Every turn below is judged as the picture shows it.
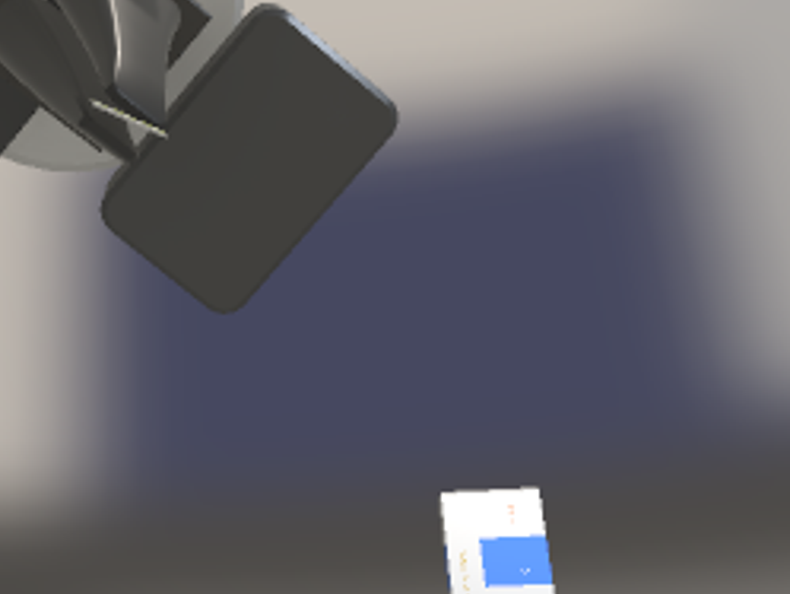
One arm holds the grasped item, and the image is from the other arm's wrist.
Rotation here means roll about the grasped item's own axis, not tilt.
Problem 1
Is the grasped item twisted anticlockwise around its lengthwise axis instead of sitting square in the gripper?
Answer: Yes
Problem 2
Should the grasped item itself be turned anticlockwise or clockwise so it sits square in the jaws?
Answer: Clockwise
